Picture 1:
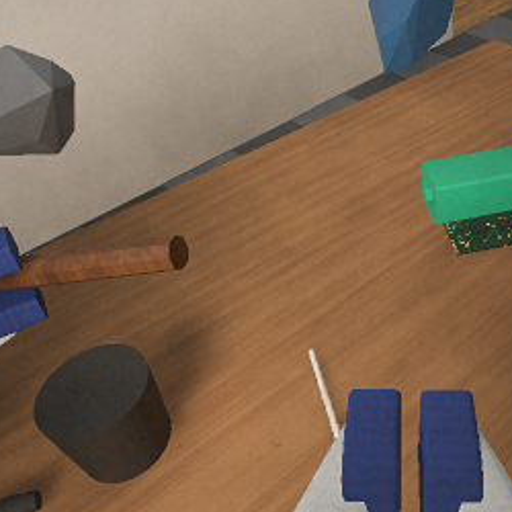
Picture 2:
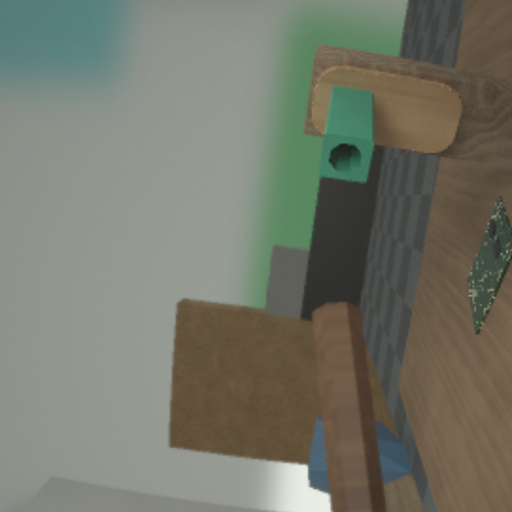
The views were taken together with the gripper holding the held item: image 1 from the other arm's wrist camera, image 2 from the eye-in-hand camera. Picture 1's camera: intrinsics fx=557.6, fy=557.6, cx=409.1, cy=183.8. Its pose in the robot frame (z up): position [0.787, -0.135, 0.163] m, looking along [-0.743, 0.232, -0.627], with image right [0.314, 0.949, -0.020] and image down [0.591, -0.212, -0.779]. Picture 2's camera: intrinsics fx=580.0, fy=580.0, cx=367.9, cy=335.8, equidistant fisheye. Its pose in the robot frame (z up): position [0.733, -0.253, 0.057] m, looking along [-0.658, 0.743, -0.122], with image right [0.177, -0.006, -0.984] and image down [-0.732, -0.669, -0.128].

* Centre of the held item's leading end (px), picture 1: (179, 252)
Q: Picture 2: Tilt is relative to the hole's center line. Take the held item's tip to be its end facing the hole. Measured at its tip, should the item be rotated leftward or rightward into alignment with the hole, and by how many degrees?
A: Rightward, 9°
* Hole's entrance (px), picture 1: (428, 193)
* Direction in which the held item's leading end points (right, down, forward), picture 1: [0.98, -0.13, -0.15]
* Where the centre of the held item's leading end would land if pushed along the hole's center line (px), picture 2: (348, 144)
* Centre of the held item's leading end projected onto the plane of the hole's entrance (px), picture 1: (433, 203)
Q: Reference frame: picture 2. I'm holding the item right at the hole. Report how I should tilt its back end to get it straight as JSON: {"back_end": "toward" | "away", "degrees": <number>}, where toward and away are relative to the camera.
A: {"back_end": "toward", "degrees": 18}
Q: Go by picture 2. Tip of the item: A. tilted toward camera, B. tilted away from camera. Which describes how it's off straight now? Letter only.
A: A
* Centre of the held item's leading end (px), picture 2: (336, 314)
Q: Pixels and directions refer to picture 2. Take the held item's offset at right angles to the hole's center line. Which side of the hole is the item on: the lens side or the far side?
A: the lens side
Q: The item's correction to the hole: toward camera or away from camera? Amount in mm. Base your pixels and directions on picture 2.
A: Away from camera, 5.0 mm.
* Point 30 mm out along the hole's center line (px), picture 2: (341, 210)
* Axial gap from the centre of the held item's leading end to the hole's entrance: 75.7 mm
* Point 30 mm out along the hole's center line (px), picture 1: (335, 211)
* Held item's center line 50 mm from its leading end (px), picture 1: (24, 272)
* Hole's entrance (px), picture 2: (345, 158)
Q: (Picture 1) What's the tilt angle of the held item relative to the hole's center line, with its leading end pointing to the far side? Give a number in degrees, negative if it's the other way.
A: -19
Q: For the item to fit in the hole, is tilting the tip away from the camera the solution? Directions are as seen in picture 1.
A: Yes
